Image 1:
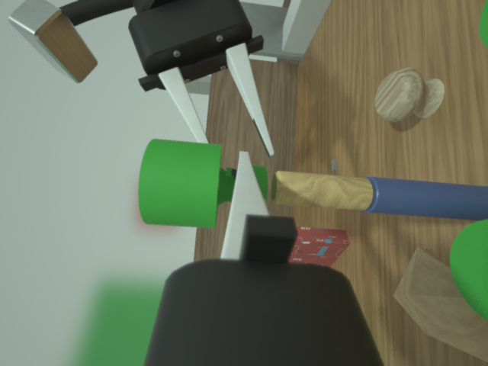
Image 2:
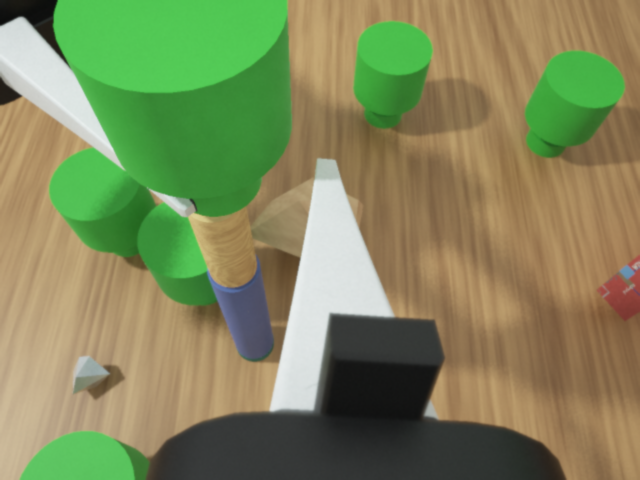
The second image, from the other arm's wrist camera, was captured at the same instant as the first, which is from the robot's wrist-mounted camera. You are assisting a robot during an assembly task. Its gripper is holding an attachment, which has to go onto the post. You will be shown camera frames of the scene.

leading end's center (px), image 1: (263, 189)
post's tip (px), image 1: (273, 187)
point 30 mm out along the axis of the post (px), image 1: (223, 183)
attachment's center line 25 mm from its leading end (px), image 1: (222, 186)
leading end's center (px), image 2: (217, 178)
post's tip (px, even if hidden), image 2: (212, 193)
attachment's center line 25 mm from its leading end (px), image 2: (204, 128)
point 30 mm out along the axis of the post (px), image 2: (195, 134)
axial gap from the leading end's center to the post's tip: 5.9 mm
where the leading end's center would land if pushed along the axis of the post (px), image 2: (219, 189)
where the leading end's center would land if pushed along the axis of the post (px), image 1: (272, 190)
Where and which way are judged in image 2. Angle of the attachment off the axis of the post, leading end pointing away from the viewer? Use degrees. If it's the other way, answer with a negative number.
0.0
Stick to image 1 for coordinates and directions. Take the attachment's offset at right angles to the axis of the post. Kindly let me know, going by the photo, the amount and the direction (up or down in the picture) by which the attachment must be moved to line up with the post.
Up, 2.0 mm
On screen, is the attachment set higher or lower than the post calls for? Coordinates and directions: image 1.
lower
